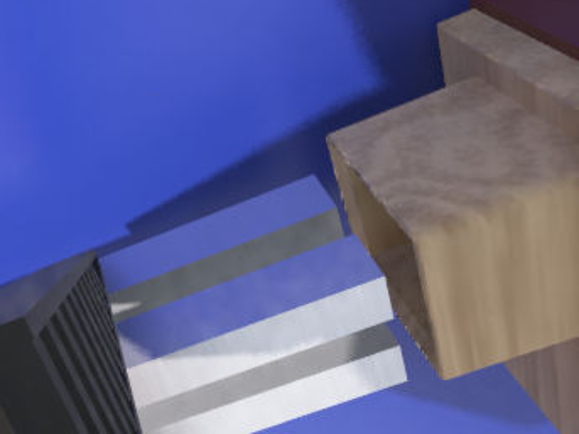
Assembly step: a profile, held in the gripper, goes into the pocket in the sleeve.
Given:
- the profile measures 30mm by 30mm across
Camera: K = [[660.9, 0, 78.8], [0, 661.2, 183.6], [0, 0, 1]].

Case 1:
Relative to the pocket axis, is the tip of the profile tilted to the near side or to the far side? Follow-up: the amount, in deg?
0°

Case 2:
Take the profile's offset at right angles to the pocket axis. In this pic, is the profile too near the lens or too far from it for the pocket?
Too near

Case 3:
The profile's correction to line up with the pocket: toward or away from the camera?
Away

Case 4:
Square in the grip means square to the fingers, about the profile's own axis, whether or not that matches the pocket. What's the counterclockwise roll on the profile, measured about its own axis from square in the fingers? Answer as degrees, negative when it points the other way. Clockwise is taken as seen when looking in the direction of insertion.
-20

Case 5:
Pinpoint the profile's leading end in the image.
[359, 274]

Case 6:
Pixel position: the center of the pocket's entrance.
[381, 252]

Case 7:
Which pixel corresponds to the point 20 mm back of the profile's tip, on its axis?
[260, 310]

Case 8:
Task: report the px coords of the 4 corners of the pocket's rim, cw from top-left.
[333, 152], [407, 242], [433, 361], [362, 259]

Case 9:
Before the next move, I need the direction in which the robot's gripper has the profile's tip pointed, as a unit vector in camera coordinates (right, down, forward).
[0.91, -0.38, -0.16]

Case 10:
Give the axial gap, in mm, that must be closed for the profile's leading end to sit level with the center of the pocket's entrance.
6.0 mm

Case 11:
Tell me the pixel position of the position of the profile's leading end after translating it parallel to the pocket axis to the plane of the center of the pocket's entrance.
[389, 263]
